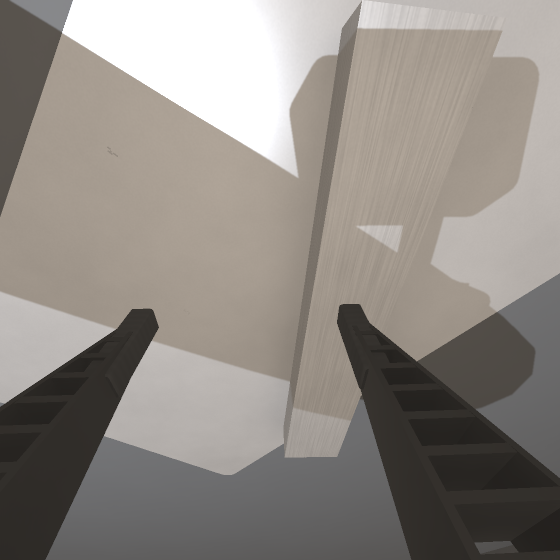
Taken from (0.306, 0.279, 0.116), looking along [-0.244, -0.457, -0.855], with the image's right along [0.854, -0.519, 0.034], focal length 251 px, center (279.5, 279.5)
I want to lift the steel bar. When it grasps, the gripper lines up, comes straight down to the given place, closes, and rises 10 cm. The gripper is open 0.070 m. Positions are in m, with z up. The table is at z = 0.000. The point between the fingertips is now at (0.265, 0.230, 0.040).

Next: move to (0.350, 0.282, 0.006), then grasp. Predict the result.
It swings in the fingers, since they grip too far from its center of mass.
